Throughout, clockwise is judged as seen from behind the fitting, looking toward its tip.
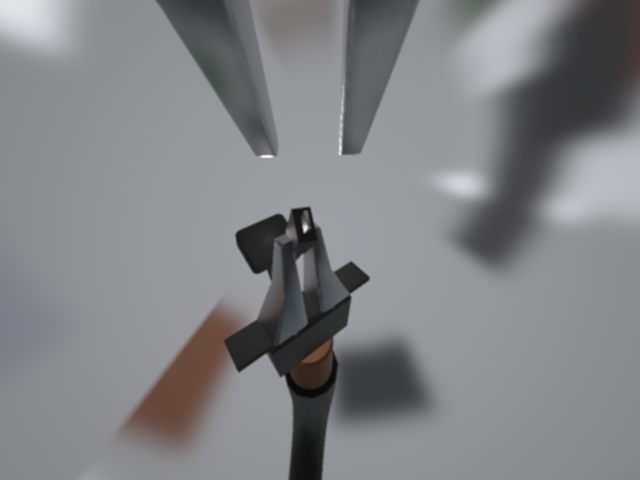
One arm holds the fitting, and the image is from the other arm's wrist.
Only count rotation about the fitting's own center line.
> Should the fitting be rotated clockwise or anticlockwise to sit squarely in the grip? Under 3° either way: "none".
clockwise
